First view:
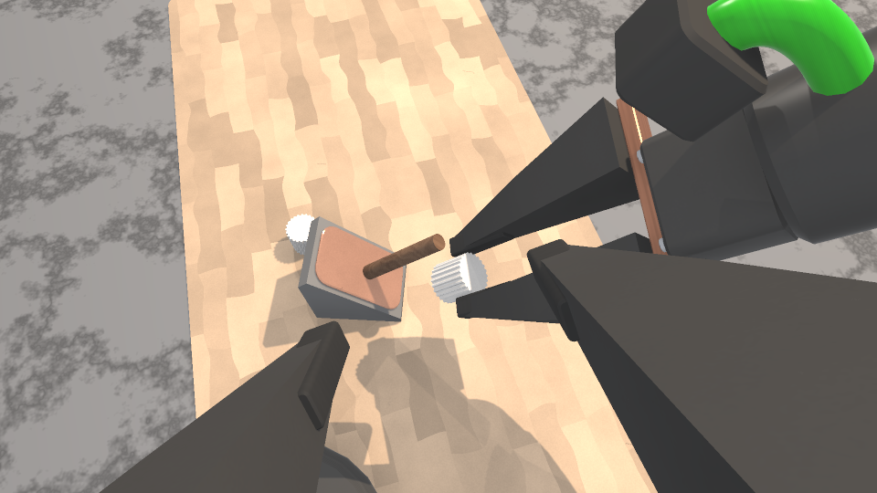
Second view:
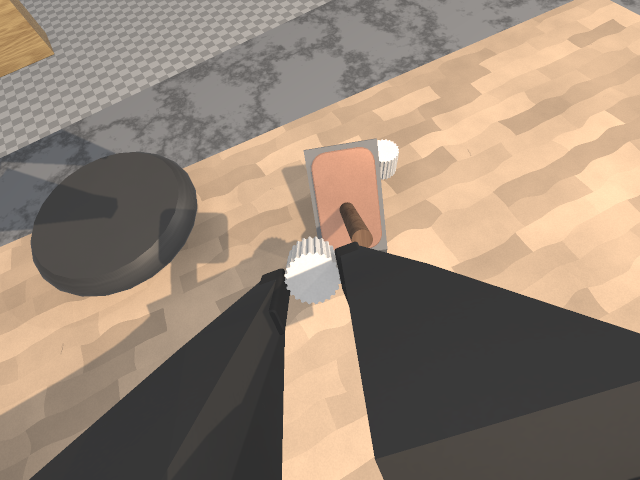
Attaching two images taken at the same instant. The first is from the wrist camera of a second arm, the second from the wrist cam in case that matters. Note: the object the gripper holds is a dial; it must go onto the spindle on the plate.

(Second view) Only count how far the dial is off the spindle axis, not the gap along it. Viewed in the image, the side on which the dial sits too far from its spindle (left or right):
Left
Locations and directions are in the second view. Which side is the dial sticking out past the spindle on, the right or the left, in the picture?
left
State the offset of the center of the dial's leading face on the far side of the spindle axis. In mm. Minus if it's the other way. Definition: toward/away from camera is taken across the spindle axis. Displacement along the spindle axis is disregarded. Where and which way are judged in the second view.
3.4
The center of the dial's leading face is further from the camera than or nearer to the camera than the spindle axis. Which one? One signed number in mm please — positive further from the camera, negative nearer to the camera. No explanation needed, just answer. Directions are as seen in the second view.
3.4
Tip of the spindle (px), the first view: (439,241)
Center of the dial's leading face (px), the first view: (445,283)
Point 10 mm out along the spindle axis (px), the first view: (453,235)
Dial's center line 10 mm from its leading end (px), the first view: (460,278)
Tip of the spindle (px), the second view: (362,239)
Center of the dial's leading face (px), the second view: (312,260)
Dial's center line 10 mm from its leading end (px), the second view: (312,269)
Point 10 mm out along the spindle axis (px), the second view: (366,247)
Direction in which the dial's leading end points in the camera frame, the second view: [-0.02, -0.30, 0.95]
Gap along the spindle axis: 0.9 mm
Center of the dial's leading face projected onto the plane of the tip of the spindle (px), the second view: (312,259)
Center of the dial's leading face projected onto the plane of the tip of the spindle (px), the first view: (444,283)
